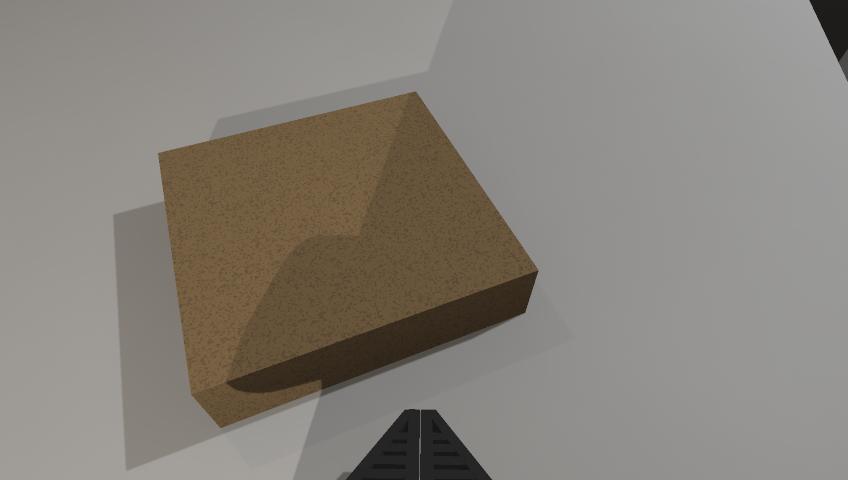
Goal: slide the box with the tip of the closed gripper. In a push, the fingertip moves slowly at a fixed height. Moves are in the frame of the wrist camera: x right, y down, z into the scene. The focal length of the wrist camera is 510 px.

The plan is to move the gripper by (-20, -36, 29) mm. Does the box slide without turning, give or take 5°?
Yes.
